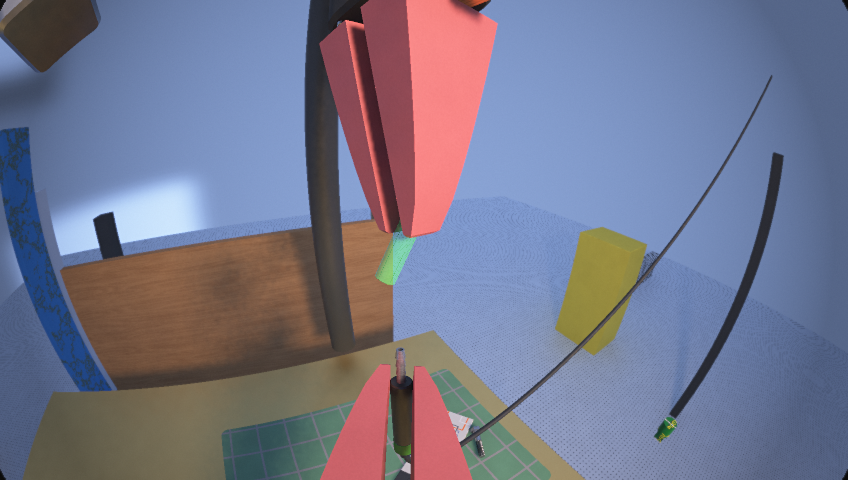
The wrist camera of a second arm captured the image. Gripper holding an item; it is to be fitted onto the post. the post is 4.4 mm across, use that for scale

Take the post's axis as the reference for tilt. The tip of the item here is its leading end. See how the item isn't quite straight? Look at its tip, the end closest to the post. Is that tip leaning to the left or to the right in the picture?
Left
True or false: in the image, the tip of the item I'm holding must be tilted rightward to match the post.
True
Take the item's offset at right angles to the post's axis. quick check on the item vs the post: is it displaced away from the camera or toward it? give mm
away from the camera, 1.3 mm
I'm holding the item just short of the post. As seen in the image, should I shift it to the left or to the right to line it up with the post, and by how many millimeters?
To the right, 5.3 mm
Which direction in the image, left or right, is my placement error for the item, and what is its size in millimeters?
Left, 5.3 mm
